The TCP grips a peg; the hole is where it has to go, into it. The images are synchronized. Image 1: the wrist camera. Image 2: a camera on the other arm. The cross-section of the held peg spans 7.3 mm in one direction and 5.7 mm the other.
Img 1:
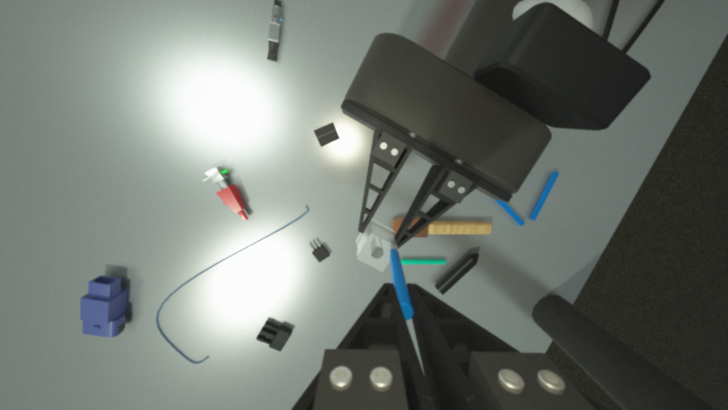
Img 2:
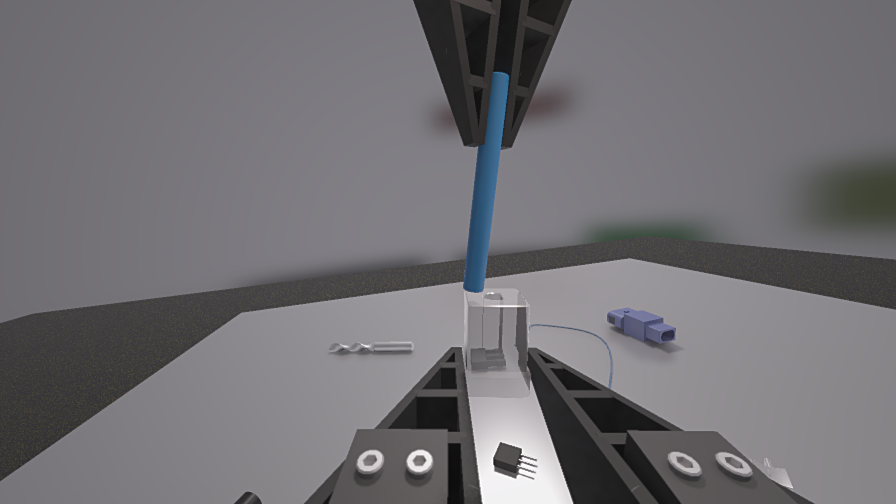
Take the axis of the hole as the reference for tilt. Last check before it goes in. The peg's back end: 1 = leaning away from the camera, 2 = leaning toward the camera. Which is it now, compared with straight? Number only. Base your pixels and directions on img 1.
2

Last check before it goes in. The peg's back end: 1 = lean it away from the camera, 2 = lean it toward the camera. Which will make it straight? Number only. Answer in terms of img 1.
1

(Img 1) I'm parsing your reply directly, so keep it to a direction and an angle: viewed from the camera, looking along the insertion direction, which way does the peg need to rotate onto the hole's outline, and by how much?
clockwise 27°

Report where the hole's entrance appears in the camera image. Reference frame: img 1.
(377, 252)

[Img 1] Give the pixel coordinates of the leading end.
(393, 254)

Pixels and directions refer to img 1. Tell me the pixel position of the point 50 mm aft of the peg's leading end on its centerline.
(399, 291)

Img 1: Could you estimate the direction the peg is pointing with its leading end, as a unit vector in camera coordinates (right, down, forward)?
[0.06, -0.13, 0.99]

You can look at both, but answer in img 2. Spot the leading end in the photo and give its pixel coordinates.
(473, 289)

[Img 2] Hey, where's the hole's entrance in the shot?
(494, 296)

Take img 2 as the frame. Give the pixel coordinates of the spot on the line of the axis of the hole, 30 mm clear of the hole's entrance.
(497, 212)

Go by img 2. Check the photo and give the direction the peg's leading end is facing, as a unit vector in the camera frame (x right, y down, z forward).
[-0.09, 0.98, 0.19]

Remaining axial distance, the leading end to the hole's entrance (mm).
3.9 mm

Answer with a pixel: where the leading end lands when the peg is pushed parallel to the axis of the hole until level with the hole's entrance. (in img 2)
(473, 300)

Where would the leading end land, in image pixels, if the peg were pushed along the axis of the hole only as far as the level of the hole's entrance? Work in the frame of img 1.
(392, 251)
